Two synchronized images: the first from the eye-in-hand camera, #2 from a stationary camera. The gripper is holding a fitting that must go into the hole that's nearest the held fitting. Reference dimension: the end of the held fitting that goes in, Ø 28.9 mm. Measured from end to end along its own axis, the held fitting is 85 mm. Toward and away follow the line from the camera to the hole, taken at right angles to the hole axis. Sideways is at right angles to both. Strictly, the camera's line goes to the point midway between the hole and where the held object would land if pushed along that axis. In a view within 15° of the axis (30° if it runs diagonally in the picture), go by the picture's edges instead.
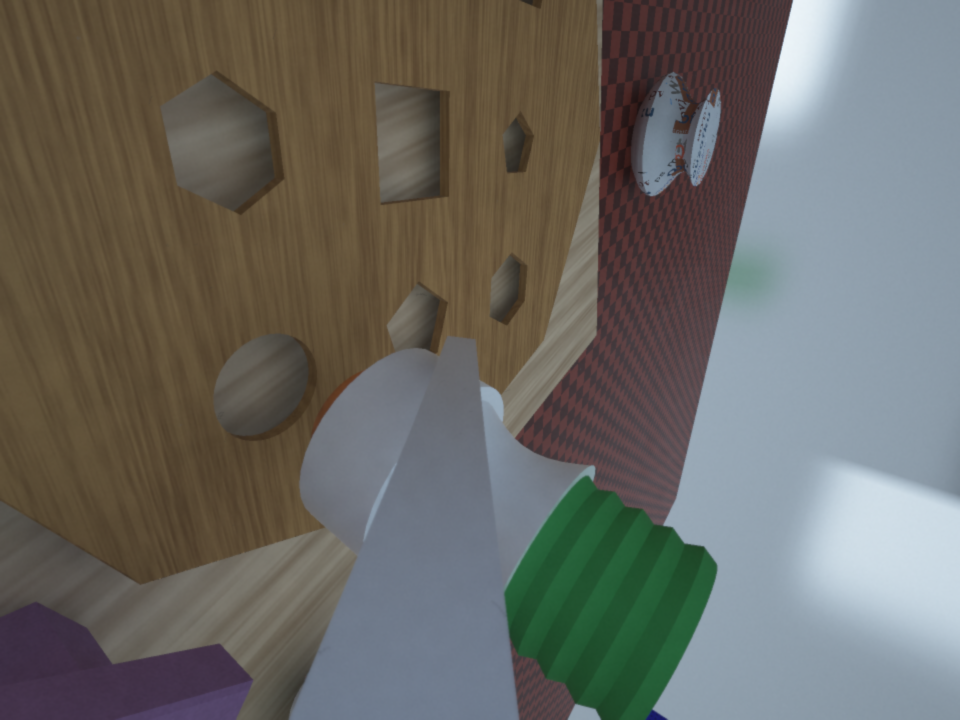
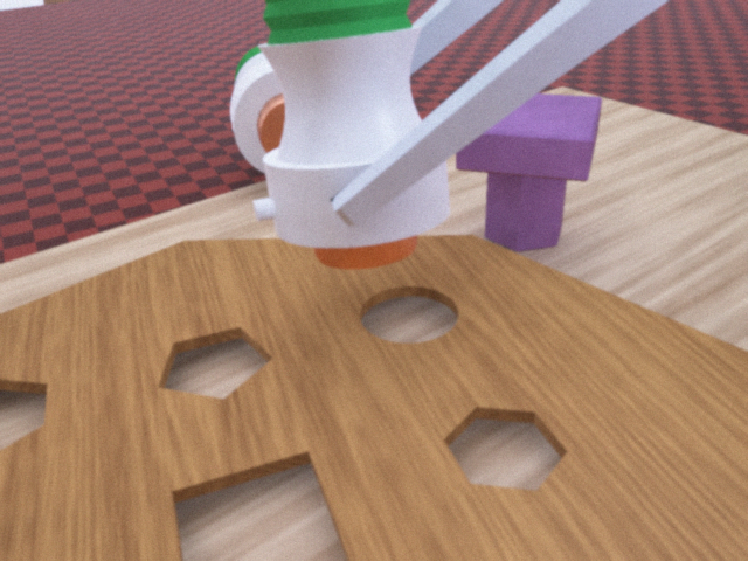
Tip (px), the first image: (355, 415)
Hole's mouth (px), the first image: (269, 387)
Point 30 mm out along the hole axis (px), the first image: (347, 428)
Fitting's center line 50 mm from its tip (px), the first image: (514, 530)
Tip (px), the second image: (366, 251)
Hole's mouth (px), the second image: (408, 312)
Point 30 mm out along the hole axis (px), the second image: (406, 222)
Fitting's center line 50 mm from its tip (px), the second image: (343, 67)
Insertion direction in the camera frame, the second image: [0.05, 0.85, 0.53]
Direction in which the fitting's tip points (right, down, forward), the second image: [0.11, 0.92, 0.37]
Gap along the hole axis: 20.6 mm
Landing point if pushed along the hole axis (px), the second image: (370, 311)
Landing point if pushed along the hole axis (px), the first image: (305, 391)
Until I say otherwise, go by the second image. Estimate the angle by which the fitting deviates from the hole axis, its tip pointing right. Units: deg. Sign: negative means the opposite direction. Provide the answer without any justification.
+3.6
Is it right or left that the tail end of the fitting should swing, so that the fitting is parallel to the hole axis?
Right
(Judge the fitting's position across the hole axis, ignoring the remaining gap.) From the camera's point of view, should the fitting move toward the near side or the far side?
Toward the near side.
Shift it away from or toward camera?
Toward
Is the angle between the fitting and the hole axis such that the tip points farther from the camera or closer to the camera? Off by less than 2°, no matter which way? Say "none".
Closer
